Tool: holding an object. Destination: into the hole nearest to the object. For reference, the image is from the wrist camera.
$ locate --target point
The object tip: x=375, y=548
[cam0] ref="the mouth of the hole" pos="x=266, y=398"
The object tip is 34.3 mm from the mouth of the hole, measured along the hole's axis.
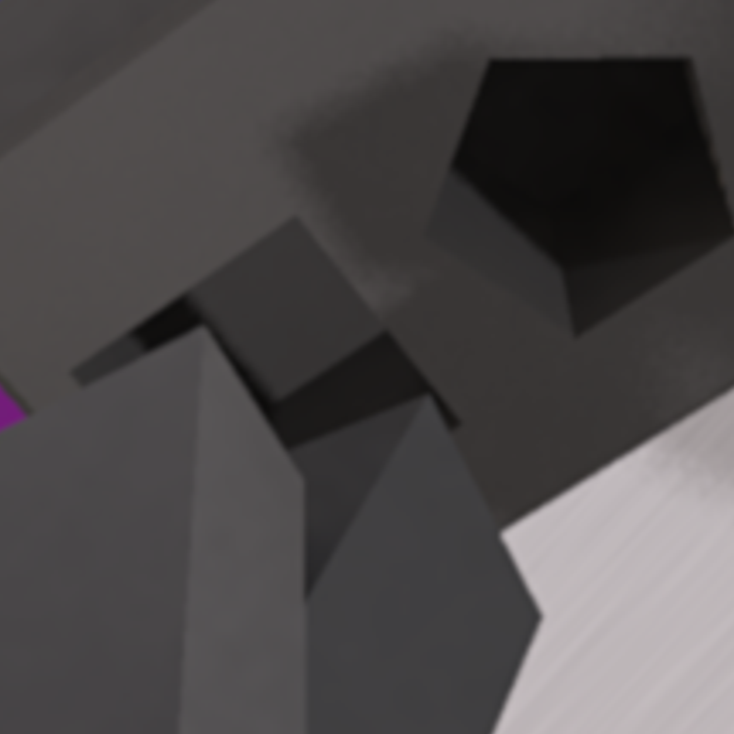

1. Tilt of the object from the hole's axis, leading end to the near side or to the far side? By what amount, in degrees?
far side, 5°
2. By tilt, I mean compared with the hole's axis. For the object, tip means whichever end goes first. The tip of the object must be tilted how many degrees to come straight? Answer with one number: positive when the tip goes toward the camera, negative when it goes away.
+5°
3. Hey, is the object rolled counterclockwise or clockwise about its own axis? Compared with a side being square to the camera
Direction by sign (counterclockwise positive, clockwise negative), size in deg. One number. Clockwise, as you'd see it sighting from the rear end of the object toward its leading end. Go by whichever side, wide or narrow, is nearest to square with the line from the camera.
-36
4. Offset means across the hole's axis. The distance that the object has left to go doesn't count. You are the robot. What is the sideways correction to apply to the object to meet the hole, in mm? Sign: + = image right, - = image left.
-8.4 mm
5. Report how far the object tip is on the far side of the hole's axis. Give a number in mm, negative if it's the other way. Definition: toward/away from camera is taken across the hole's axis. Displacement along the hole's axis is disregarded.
-5.6
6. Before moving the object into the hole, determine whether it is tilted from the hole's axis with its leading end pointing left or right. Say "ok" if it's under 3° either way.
right
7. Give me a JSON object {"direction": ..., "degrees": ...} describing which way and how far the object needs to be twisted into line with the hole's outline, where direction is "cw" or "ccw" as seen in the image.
{"direction": "ccw", "degrees": 7}
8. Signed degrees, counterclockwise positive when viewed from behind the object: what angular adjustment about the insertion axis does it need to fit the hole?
+7
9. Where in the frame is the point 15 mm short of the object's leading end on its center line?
x=321, y=643
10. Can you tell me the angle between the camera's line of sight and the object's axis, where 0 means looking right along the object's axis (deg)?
30°
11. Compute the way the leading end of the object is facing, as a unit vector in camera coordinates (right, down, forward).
[0.27, -0.49, 0.83]
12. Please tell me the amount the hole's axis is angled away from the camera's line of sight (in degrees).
28°
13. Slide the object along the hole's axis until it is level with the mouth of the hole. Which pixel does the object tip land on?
x=364, y=337
